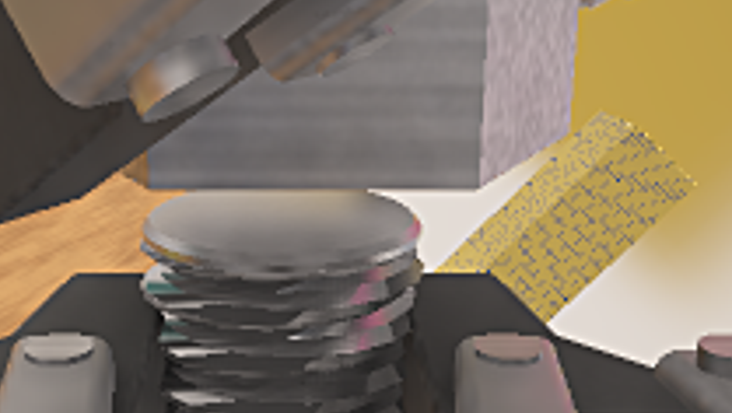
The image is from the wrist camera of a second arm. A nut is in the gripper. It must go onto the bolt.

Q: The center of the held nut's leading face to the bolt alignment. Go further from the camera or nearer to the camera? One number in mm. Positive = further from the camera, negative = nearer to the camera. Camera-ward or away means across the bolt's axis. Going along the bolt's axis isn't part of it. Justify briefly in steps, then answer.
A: Leading end at (307, 136), bolt at (281, 214)
Gap along the axis ≈ 5.7 mm
Pushed straight on, it lands at (307, 201)
Its miss has a component of 13.1 px further from the camera
Scale that way ≈ 3.09 px/mm
Offset = 13.1 / 3.09 = 4.2 mm
=> -4.2

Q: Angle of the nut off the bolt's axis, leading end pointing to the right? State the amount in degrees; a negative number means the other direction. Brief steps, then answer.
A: Leading end at (307, 136)
10 mm back along its center line: (308, 17)
If it were straight, that would be at (308, 17)
The difference has a component of 0.0 px to the right
At about 12.15 px/mm, that's 0.0 / 12.15 = 0.0 mm
Its back end leans asin(0.0 / 10) = 0° that way
=> 0

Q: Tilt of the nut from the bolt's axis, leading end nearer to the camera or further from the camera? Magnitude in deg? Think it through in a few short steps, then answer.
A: If it were straight, the nut would be seen about 79° from end-on
It's seen about 79° from end-on
Its back end leans 79 - 79 = 0°
=> 0°
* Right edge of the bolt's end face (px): (413, 214)
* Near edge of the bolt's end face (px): (279, 254)
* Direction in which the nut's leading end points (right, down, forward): [0.00, 0.96, 0.28]
